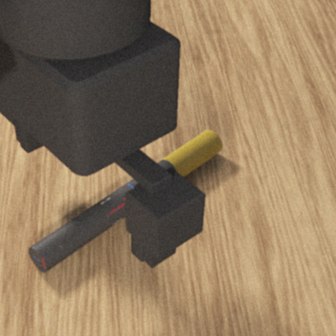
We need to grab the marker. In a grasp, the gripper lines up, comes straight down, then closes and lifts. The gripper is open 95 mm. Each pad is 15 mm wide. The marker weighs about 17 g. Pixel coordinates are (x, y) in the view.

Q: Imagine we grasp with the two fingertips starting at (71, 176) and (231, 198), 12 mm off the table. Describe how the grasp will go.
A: It slips out of the fingers as they lift.
